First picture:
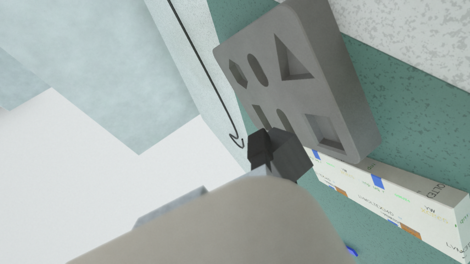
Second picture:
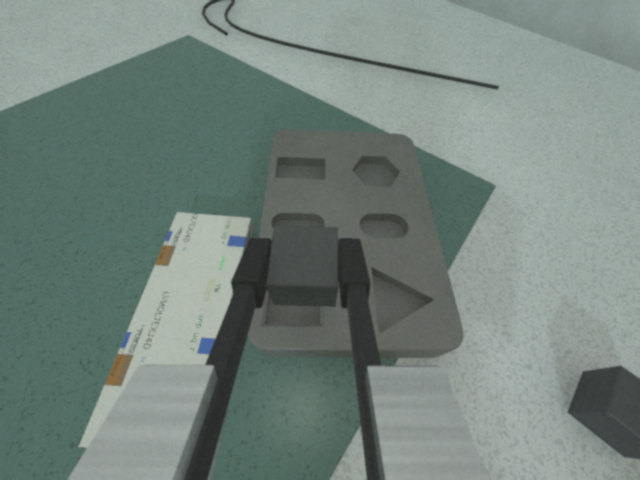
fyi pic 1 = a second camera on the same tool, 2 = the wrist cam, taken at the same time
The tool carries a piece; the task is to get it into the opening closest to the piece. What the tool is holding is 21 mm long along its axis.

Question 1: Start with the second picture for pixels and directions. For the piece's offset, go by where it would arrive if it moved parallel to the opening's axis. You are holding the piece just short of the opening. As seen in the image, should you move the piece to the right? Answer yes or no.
No
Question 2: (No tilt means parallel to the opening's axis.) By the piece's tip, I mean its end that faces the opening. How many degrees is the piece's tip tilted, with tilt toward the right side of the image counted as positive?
3°
